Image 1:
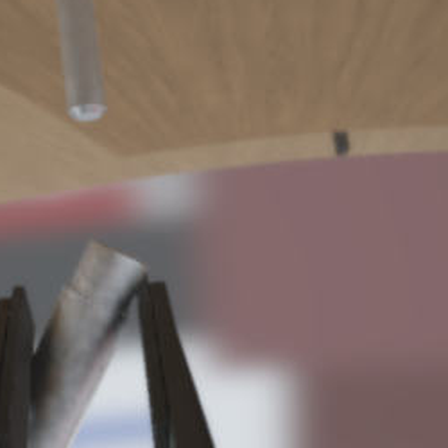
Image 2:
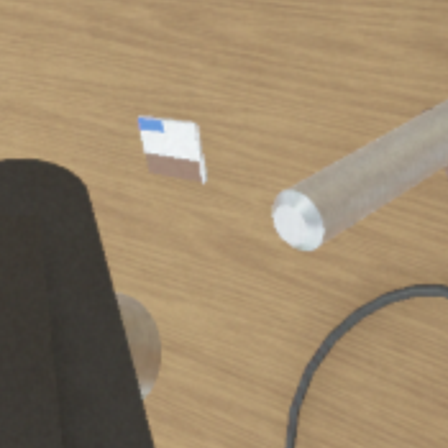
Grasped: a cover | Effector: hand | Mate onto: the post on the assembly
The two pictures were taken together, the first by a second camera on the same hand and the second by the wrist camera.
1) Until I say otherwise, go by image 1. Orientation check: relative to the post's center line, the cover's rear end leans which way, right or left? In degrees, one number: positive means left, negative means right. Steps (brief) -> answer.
Leading end at [119, 252]
30 mm back along its center line: [50, 406]
If it were straight, that would be at [136, 421]
The difference has a component of 84.8 px left
At about 5.57 px/mm, that's 84.8 / 5.57 = 15.2 mm
Its rear end leans asin(15.2 / 30) = 30° that way, so its leading end points right
So: 30
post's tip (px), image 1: [88, 116]
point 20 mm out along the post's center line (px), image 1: [100, 226]
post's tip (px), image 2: [290, 225]
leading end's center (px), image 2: [115, 352]
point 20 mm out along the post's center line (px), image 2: [154, 306]
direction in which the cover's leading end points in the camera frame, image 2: [0.67, -0.02, 0.74]
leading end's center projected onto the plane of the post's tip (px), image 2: [287, 247]
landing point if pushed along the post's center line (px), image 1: [104, 114]
